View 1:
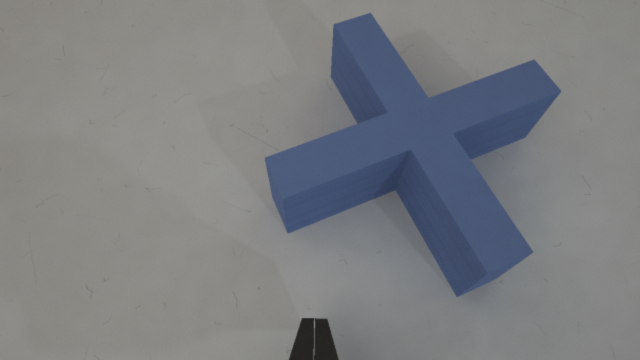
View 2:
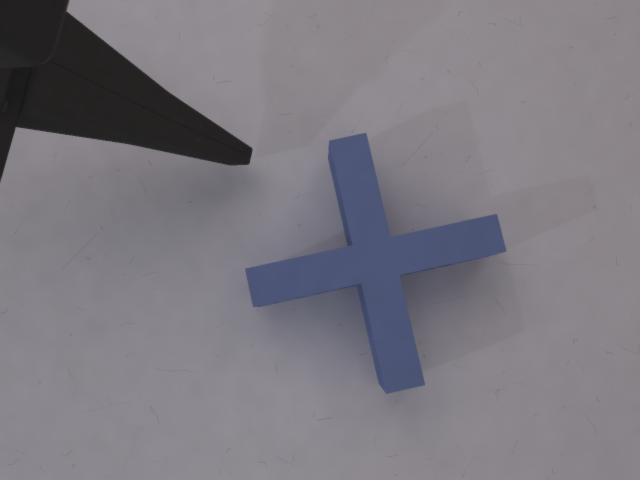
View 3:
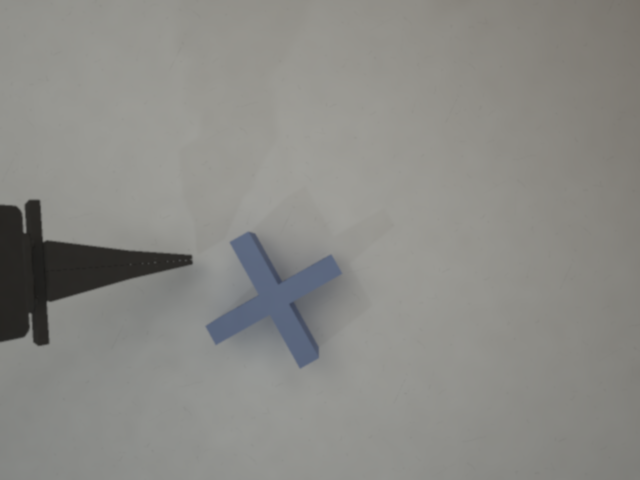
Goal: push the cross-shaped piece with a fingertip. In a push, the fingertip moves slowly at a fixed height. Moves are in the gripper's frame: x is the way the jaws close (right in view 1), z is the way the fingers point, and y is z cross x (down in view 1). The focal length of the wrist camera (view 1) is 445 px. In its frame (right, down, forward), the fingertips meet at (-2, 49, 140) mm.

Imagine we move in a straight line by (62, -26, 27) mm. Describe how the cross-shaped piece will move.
It slides, and turns counterclockwise by about 20° (seen from above).

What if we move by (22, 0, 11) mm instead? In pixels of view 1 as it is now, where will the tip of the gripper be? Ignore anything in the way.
(380, 314)
